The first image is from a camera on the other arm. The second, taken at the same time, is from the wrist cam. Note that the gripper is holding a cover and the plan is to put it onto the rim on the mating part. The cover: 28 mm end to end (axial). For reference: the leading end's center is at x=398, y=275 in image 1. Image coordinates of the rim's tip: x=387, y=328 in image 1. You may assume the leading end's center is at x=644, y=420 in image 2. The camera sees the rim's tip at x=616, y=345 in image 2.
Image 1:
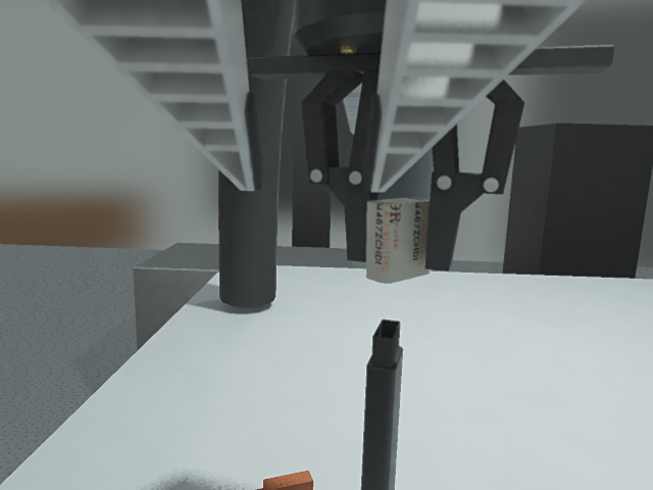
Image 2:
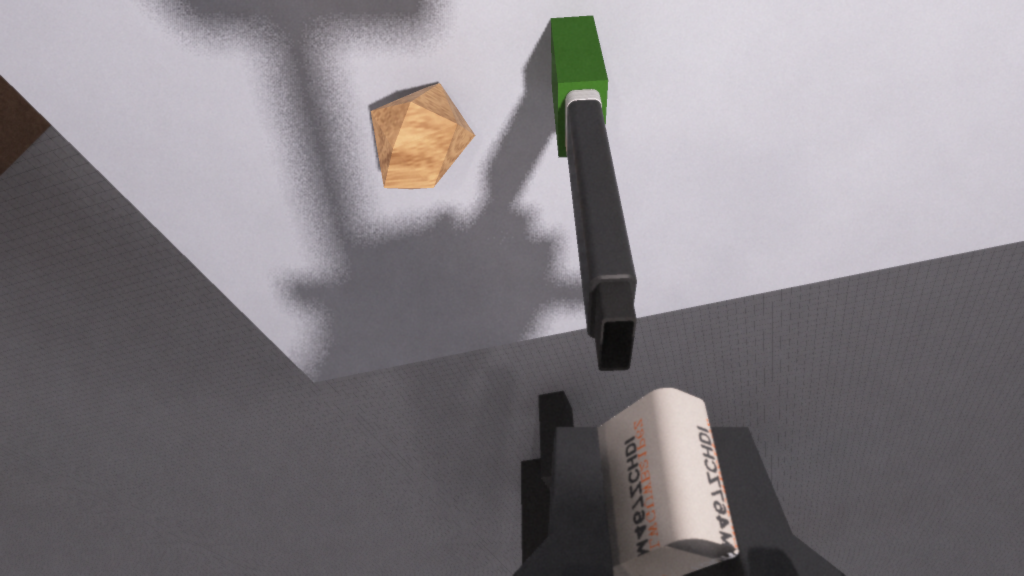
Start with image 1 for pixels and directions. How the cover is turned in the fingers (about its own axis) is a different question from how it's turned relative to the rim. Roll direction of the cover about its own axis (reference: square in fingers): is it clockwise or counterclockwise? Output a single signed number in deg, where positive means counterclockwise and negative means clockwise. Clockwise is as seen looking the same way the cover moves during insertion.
-31.3
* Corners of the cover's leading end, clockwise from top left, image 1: x=361, y=277, x=408, y=266, x=434, y=273, x=386, y=285
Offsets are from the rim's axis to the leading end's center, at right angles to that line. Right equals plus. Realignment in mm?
-3.2 mm
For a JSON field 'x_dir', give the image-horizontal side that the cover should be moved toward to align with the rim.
left
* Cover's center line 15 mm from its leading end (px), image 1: x=399, y=236
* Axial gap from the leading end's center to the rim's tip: 21.0 mm
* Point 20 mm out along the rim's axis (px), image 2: x=628, y=421
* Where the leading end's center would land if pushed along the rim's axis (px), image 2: x=629, y=340
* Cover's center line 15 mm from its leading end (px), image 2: x=654, y=491
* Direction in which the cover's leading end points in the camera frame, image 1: [0.00, 0.98, 0.20]
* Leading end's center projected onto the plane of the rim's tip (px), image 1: x=395, y=328
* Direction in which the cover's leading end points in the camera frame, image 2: [0.03, -0.74, 0.68]
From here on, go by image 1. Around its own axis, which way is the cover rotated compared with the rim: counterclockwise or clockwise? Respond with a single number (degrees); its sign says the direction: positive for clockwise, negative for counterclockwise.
35.0
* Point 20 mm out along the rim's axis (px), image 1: x=389, y=278
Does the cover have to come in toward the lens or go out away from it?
in
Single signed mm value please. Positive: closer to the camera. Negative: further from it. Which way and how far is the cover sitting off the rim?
-1.3
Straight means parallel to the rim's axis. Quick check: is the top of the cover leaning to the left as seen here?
Yes.
